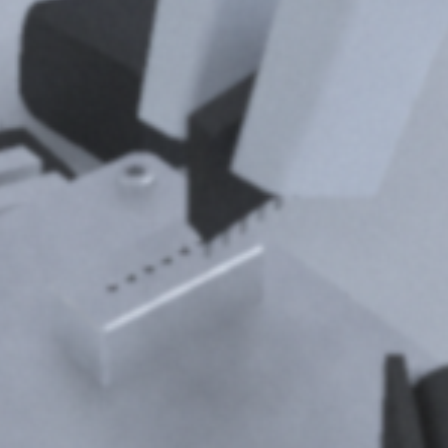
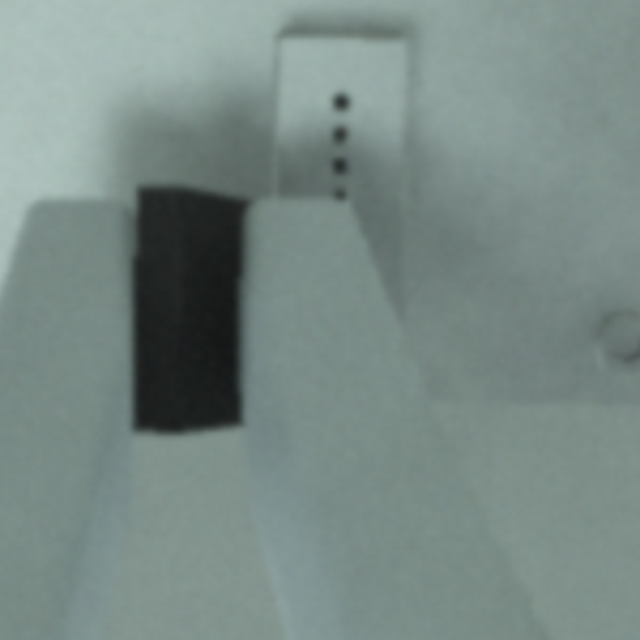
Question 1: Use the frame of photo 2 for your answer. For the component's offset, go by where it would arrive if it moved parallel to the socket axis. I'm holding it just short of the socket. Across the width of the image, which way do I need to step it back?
To the right.
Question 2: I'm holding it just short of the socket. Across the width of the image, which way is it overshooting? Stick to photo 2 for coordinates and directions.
To the left.
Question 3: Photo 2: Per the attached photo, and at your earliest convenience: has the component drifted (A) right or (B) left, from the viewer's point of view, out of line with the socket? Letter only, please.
B
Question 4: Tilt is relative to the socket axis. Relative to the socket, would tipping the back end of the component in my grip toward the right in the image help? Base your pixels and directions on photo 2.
Yes
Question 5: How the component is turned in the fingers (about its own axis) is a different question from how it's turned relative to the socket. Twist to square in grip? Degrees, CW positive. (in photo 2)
-3°
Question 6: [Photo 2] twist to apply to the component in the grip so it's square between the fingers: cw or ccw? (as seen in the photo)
ccw
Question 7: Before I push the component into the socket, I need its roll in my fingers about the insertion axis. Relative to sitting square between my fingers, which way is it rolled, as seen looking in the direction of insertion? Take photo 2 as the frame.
Clockwise
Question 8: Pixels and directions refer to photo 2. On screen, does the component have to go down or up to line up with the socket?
Up
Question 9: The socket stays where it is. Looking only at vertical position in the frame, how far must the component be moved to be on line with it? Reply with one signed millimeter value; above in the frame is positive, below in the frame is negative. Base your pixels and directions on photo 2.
+10.0 mm
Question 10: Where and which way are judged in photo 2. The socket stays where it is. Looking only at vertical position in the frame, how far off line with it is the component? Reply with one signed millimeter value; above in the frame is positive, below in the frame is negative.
-10.0 mm
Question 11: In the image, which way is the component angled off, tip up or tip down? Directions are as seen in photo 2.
Tip down
